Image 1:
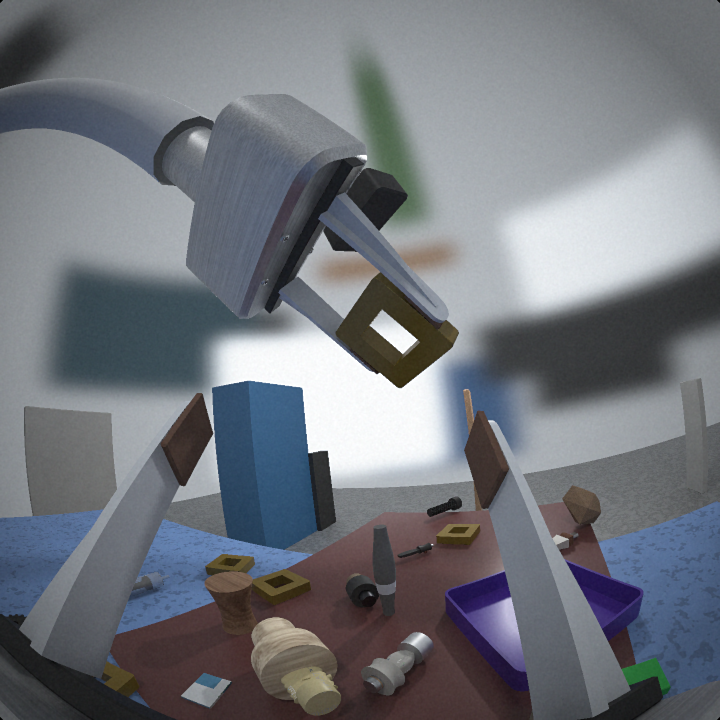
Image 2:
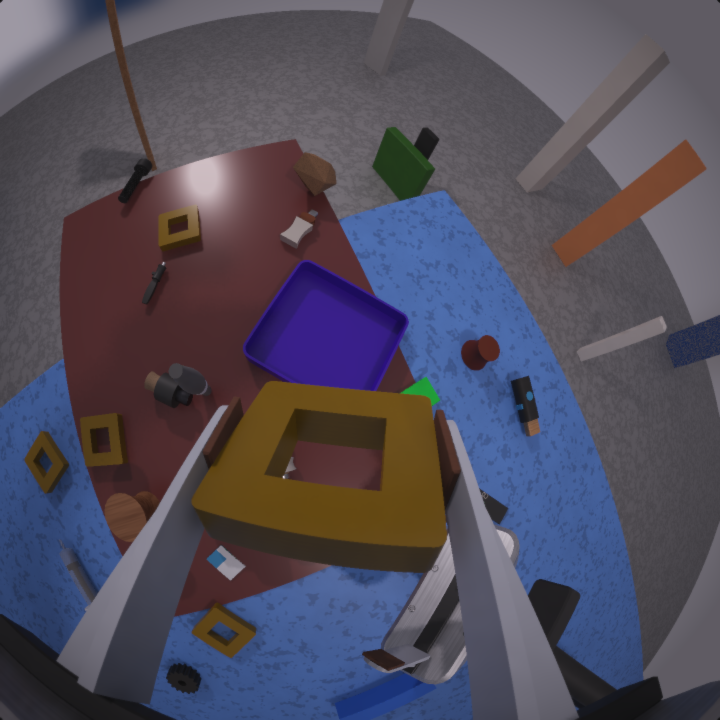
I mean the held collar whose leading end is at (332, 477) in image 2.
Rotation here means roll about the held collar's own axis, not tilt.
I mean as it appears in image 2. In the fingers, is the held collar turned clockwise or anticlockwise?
clockwise

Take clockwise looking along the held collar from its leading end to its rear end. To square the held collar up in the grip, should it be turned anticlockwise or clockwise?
clockwise

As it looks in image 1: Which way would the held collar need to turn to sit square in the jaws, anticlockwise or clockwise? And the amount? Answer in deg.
5° clockwise

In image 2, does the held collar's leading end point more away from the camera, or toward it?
away
